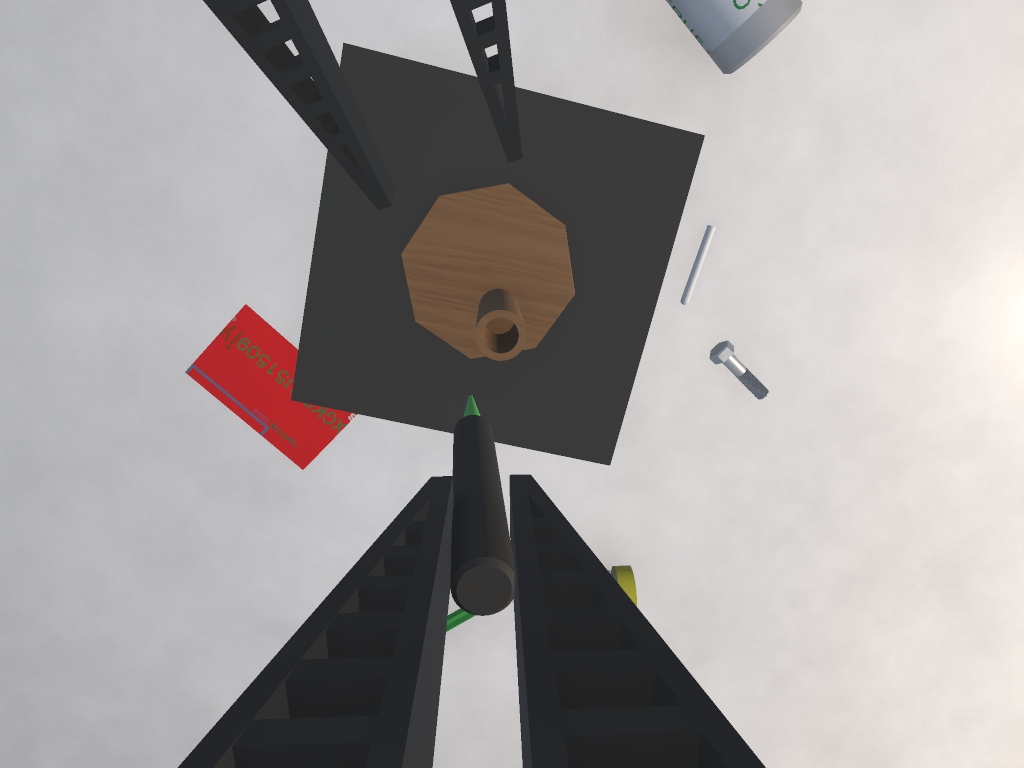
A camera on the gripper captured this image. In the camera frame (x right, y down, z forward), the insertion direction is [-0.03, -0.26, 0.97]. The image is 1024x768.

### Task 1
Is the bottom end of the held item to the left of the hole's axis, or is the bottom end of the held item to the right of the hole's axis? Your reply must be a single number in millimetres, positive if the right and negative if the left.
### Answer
-10.6
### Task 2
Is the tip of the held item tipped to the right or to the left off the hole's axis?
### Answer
Left
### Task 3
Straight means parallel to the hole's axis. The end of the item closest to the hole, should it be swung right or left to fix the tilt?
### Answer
It should be swung right.
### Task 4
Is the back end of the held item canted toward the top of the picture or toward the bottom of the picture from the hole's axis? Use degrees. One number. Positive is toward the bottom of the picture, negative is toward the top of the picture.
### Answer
-0.1
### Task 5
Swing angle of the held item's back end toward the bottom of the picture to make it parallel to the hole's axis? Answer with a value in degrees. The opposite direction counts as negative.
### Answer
+0.1
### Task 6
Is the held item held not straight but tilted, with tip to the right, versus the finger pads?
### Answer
No
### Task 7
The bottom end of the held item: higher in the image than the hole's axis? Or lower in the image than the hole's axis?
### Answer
Lower
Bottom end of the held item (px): [470, 397]
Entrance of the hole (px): [500, 335]
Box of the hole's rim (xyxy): [482, 317, 518, 353]
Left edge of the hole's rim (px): [482, 335]
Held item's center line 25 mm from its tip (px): [472, 419]
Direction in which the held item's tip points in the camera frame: [-0.08, -0.26, 0.96]
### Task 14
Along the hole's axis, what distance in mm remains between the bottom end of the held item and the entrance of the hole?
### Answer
Can't tell exactly from nearly end-on: roughly 0 to 18 mm. A look from the side would settle it.
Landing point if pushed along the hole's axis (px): [470, 395]
